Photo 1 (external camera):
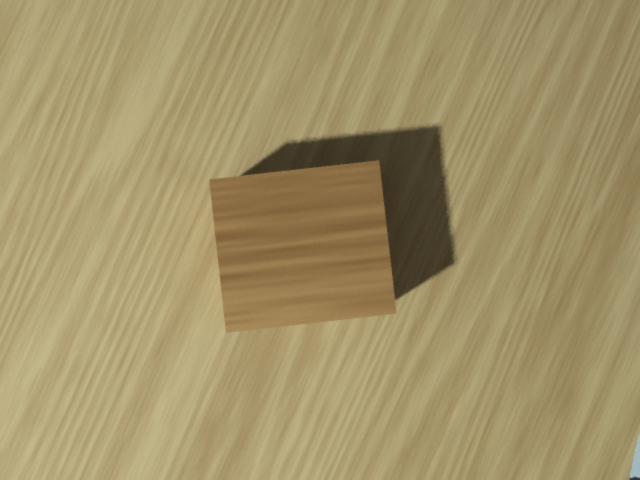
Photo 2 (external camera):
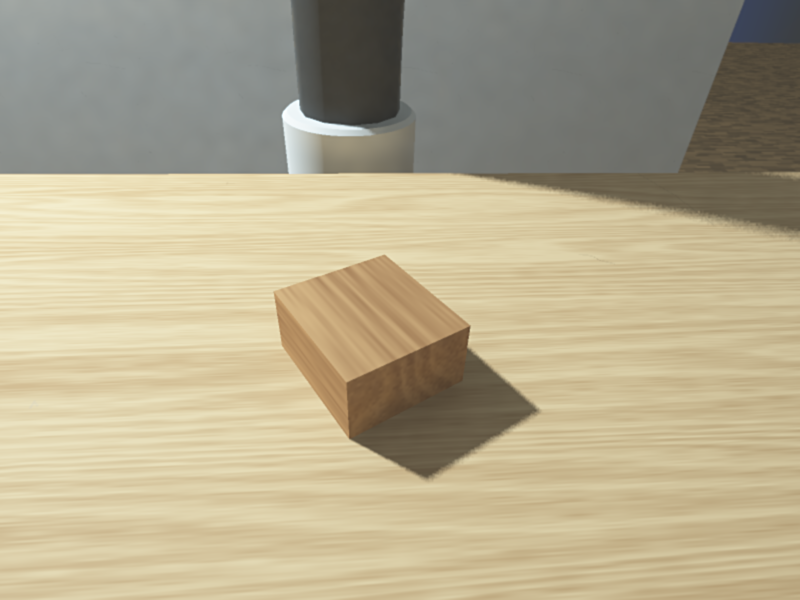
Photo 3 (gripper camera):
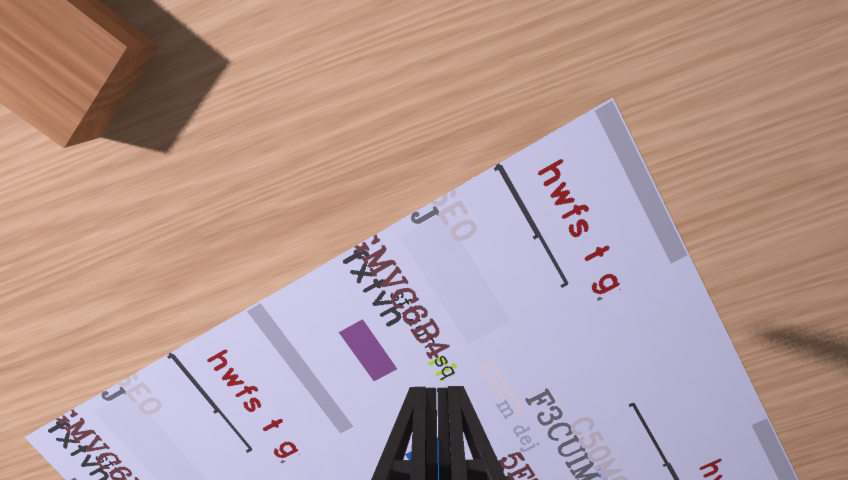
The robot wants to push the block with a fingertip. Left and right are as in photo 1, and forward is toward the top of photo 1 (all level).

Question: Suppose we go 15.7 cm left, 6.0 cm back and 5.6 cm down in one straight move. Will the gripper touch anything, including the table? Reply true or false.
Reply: false
